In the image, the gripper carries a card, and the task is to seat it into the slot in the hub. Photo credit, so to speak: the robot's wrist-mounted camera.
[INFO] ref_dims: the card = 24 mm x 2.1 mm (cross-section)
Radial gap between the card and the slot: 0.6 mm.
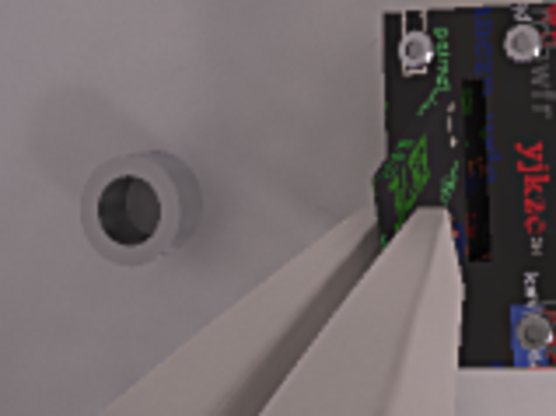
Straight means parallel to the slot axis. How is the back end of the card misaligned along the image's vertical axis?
Tilted down

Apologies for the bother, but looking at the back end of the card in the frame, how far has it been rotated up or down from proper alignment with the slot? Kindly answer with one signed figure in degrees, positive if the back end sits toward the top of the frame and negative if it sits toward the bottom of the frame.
-17°

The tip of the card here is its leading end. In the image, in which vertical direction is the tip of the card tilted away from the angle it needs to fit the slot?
Up
